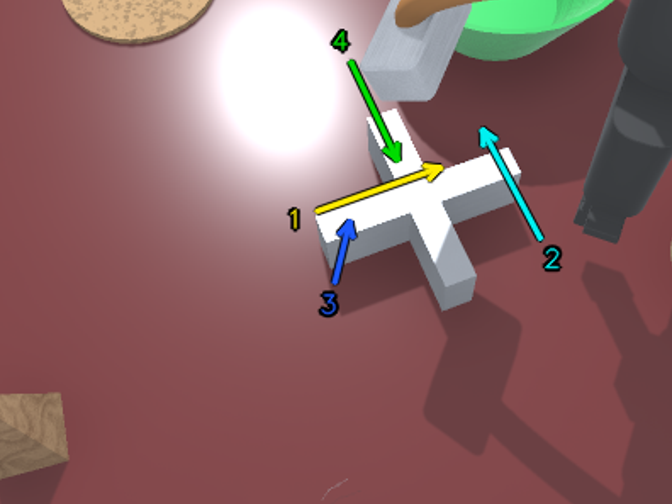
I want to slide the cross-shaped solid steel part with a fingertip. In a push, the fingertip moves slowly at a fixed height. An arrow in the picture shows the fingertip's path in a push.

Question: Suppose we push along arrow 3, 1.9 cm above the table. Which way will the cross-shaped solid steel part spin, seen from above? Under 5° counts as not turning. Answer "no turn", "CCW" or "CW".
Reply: CW
